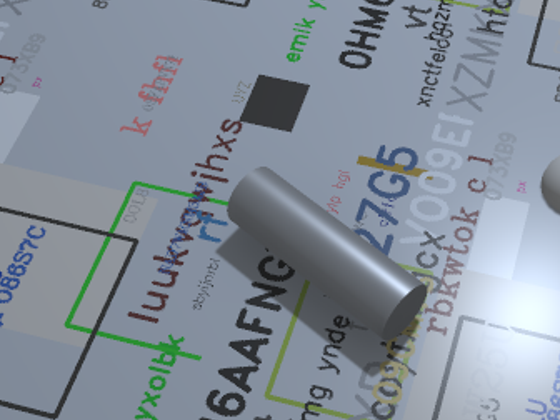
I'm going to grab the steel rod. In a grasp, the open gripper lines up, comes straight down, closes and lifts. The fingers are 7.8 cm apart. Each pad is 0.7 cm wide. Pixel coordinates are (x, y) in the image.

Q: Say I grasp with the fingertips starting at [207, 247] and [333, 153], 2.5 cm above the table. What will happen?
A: It slips out of the fingers as they lift.
